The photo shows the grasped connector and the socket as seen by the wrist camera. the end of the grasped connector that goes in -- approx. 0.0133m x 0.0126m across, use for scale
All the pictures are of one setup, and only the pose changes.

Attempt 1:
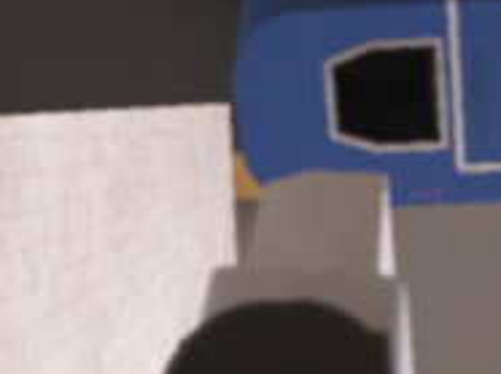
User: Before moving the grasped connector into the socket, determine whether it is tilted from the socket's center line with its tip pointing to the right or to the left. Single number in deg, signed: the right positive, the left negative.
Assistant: 8
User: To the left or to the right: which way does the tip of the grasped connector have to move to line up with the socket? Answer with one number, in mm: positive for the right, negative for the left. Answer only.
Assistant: 7.7
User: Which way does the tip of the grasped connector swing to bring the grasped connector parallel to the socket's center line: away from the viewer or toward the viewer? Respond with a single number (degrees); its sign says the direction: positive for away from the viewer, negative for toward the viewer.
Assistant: 8
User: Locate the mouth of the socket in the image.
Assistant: x=385, y=97
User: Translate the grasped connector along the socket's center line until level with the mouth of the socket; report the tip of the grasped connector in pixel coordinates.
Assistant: x=324, y=99

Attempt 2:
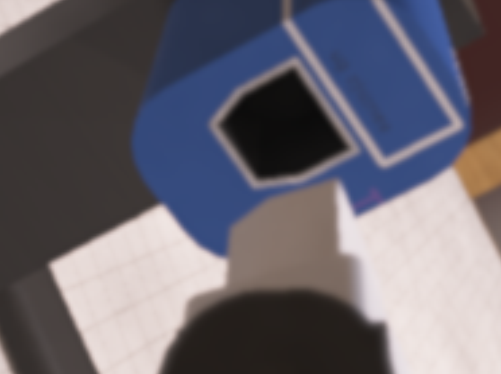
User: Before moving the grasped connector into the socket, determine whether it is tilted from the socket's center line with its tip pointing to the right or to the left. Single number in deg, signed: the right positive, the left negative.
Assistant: 0
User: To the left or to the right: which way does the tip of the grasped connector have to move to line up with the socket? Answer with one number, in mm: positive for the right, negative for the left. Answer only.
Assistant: -3.0
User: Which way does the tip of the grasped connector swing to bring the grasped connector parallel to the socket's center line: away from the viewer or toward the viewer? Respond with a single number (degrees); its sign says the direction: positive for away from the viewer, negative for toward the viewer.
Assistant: 0
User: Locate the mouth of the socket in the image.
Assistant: x=279, y=130
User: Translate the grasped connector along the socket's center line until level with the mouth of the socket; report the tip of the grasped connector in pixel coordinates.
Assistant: x=303, y=127

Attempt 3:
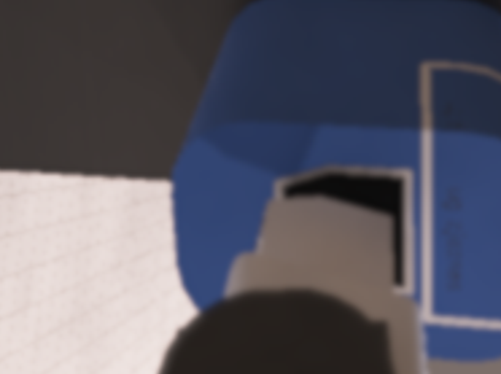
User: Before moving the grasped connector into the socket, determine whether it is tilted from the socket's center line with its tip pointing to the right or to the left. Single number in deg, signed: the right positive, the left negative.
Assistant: -2
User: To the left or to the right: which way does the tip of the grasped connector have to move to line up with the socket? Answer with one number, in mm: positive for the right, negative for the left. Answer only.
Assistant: 2.6
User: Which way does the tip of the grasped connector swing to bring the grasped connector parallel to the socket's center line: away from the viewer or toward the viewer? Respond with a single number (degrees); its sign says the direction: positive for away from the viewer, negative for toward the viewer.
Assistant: -2
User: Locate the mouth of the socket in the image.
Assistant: x=343, y=228
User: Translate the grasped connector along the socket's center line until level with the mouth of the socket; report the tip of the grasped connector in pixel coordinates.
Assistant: x=320, y=228

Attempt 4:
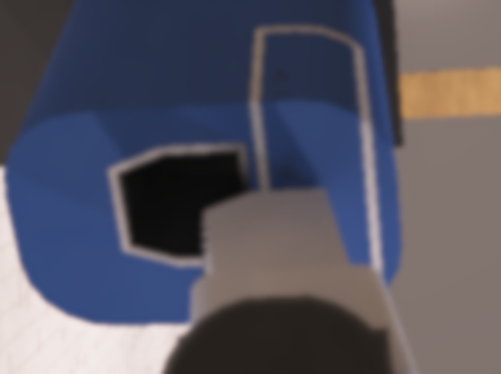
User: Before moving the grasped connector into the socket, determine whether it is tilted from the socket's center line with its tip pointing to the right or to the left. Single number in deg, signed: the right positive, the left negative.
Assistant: -10
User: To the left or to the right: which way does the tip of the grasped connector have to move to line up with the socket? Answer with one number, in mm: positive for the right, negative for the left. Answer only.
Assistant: -8.7
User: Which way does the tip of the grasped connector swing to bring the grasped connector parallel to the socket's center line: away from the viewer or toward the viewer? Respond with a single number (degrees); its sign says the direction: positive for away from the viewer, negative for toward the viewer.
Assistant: -5
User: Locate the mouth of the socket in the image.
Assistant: x=184, y=207
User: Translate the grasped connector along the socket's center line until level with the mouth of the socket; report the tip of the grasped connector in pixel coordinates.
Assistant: x=263, y=233

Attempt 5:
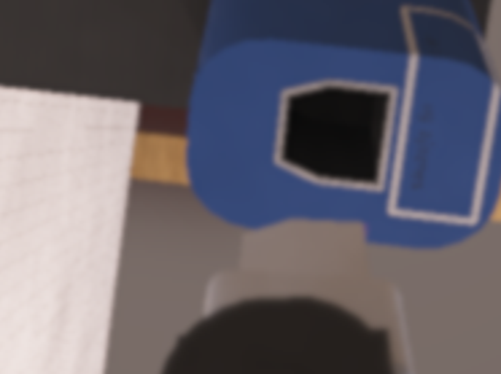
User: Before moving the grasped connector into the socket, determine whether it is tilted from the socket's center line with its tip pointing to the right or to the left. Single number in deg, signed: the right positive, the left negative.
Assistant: -1
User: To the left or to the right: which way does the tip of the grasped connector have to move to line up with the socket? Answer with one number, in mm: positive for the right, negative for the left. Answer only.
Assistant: 4.2
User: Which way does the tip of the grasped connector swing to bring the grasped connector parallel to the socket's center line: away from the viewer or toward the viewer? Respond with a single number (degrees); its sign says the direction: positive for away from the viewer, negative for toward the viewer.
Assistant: -9
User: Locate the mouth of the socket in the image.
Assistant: x=334, y=133
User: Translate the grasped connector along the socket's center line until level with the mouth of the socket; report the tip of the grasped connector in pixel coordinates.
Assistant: x=302, y=138

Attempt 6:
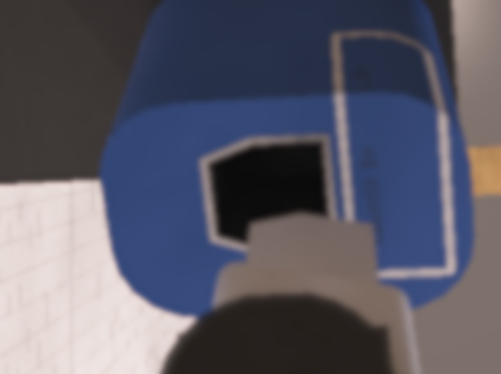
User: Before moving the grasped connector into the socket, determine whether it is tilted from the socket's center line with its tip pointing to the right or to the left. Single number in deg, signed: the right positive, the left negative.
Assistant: 1
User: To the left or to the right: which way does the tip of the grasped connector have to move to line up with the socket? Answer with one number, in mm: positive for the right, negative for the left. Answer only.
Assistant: -4.1
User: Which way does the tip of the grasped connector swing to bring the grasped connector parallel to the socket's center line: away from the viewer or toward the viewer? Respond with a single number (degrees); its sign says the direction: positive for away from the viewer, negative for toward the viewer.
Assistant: -8
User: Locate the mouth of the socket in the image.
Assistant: x=269, y=197
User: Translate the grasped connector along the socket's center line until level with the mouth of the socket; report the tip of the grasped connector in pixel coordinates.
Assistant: x=304, y=222

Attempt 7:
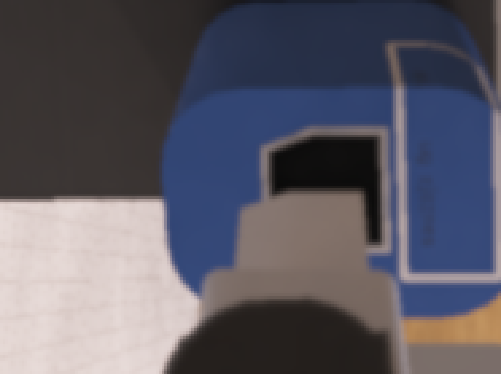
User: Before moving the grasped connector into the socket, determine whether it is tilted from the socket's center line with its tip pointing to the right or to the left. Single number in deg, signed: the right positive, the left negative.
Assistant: -1
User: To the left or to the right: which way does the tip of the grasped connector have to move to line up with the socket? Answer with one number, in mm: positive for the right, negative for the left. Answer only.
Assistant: 2.5
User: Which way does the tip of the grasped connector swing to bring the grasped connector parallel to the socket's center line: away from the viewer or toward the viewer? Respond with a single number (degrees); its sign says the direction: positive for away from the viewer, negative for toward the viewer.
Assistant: 7
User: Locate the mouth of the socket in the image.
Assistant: x=325, y=190
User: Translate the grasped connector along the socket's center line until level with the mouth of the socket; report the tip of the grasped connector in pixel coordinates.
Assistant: x=303, y=190

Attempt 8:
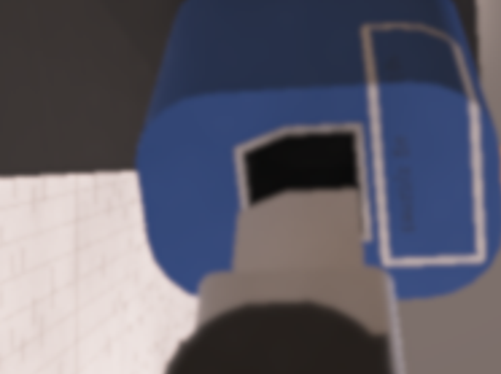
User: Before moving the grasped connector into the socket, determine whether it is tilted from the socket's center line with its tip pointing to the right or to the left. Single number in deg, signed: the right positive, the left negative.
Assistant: 0
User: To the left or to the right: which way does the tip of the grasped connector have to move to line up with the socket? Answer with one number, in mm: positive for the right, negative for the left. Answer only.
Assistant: 0.0
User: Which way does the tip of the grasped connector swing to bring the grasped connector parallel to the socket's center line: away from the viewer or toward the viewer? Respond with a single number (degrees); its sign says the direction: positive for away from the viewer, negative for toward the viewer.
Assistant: 0
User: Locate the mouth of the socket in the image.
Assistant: x=302, y=186
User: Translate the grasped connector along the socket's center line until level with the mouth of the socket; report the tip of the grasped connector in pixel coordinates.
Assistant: x=302, y=186
